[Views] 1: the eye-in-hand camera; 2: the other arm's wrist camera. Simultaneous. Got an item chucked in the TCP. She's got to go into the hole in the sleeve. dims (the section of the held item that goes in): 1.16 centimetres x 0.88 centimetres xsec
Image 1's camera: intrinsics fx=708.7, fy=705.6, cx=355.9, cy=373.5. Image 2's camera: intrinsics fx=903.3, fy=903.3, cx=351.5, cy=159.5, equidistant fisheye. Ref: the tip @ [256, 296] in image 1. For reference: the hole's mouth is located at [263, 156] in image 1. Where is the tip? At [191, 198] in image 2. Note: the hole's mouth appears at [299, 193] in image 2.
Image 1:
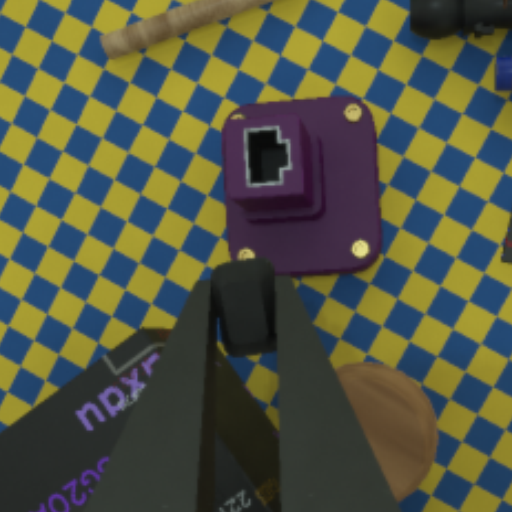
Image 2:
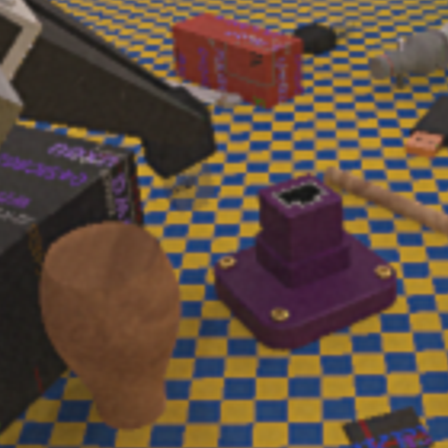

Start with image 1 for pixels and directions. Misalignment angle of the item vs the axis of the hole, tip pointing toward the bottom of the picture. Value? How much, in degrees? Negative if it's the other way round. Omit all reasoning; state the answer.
-9

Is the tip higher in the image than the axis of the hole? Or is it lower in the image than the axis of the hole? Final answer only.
lower

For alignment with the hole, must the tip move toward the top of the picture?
yes

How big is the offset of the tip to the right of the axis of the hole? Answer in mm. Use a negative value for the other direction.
0

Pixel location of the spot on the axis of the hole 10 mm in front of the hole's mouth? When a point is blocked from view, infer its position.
[253, 145]

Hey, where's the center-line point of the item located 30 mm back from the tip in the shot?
[246, 310]

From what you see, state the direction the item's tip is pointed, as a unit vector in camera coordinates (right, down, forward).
[-0.07, -0.19, 0.98]

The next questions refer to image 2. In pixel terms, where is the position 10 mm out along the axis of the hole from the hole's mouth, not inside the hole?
[298, 163]

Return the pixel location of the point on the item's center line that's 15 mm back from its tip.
[181, 156]

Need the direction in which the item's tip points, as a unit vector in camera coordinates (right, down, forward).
[0.05, 0.75, 0.66]

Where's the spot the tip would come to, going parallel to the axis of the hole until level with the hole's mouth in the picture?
[194, 226]

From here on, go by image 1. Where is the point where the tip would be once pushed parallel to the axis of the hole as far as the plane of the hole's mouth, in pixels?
[265, 298]

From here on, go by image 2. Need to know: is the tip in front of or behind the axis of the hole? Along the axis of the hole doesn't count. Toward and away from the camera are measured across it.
in front

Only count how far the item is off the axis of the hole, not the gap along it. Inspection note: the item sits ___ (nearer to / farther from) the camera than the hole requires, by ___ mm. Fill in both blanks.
Nearer to, 14 mm
